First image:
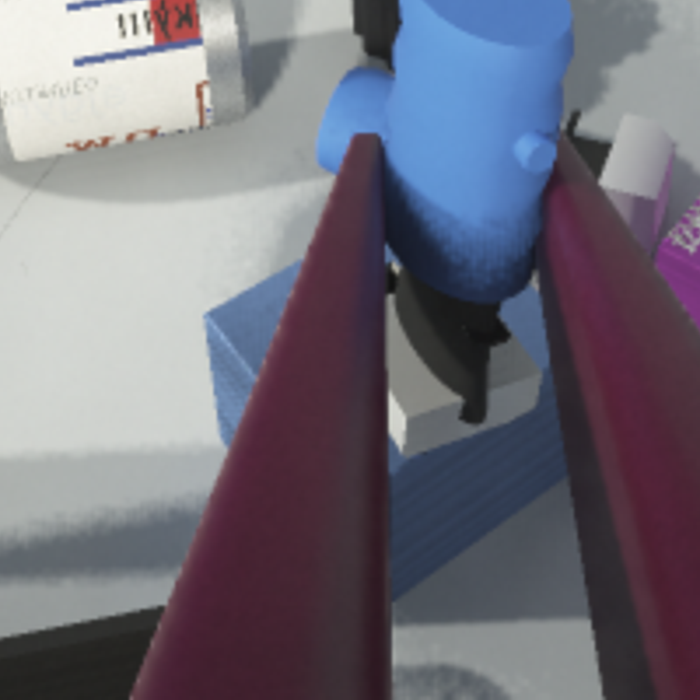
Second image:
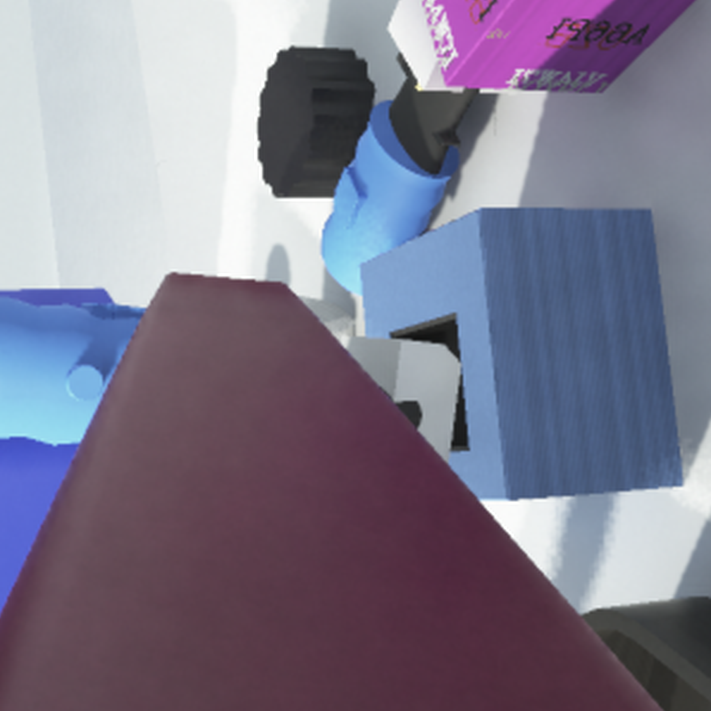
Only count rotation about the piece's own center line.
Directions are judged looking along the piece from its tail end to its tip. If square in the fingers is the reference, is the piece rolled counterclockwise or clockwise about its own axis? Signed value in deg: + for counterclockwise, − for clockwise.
26

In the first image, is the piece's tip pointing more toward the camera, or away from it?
Away
